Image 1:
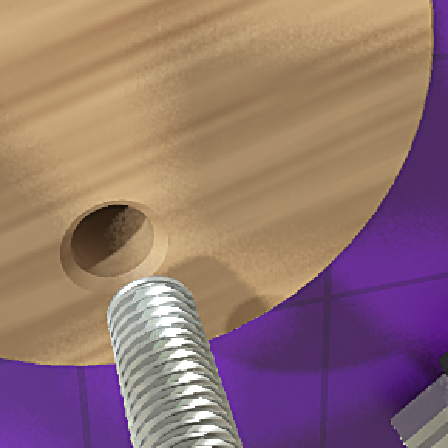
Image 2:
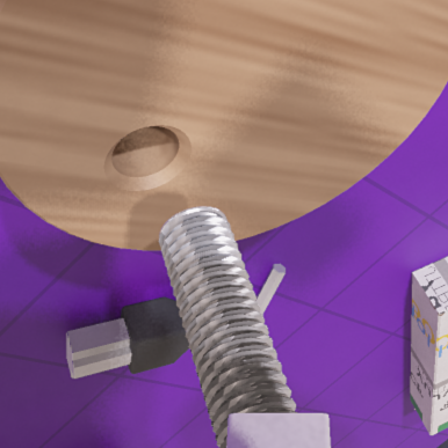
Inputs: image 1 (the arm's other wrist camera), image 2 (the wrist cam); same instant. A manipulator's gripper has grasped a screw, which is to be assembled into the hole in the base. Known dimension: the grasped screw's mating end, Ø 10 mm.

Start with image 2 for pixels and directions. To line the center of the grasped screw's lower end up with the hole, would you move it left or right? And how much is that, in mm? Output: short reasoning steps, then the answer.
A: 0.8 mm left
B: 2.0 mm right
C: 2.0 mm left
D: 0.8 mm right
Tip at (192, 228), hole at (148, 159)
Gap along the axis ≈ 14.9 mm
Pushed straight in, it lands at (161, 155)
Its miss has a component of 13.4 px right
Scale that way ≈ 6.76 px/mm
Offset = 13.4 / 6.76 = 2.0 mm
=> C
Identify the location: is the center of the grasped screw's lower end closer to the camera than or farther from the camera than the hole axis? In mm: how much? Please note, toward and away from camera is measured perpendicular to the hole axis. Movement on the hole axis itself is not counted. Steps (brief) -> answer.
Image 2: tip at (192, 228), hole at (148, 159)
Image 1: tip at (150, 308), hole at (114, 247)
Let g be the gap along the axis, d the offset away from image 2's camera, and s the offset to the right in image 2
s ≈ 2.0 mm
In image 2 it looks 11.2 mm out along the axis: 0.73 g + 0.68 d - 0.01 s = 11.2
In image 1 it looks 1.6 mm across the axis (right is positive): 0.73 d + 0.68 s = 1.6
Solving: g = 15.1 mm, d = 0.3 mm
=> farther, 0.3 mm
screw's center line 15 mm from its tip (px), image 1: (176, 408)
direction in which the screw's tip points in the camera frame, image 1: [-0.24, -0.47, 0.85]
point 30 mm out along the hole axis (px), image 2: (215, 323)
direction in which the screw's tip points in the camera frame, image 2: [-0.32, -0.65, 0.69]
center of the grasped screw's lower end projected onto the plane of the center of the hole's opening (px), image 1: (124, 235)
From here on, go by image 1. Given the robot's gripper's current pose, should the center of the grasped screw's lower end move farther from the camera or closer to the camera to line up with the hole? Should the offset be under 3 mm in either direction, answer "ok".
ok
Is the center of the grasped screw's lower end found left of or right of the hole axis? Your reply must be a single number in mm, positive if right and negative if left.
+1.6
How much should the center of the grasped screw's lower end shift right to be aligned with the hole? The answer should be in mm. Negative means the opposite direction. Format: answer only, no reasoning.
-1.6
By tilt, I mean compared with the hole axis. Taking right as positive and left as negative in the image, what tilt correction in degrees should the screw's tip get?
-3°
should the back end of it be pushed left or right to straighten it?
right
